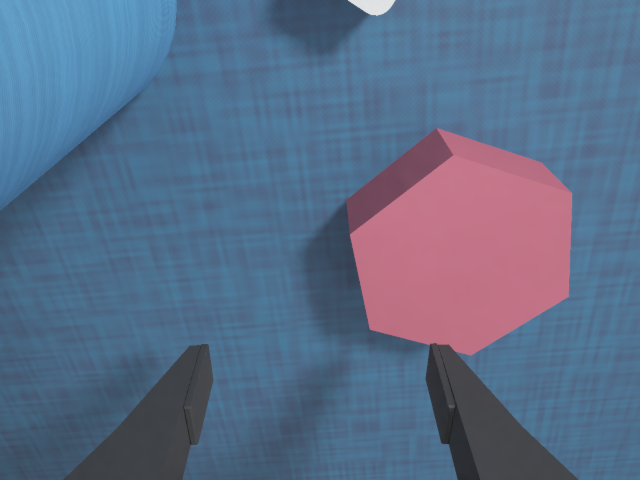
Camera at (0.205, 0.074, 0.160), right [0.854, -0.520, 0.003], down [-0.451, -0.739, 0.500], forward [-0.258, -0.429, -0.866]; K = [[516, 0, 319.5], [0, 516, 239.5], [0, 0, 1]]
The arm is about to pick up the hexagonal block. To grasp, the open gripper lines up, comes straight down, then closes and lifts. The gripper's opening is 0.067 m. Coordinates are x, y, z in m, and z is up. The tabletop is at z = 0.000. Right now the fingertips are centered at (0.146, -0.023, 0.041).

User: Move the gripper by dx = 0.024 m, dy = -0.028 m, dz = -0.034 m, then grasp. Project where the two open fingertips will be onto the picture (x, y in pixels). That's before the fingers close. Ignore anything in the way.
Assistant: (322, 320) and (500, 319)

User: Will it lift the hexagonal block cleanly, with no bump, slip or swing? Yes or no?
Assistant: No

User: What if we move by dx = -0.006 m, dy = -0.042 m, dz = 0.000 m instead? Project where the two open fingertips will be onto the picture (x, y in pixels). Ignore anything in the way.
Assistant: (272, 444) and (464, 443)

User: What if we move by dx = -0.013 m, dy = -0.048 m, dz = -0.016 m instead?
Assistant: (269, 424) and (444, 424)

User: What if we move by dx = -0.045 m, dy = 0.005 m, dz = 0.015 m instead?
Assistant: (73, 445) and (294, 444)

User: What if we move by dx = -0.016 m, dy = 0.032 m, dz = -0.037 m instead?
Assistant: (139, 248) and (329, 247)

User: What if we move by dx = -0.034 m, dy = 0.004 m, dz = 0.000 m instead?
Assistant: (119, 393) and (327, 392)
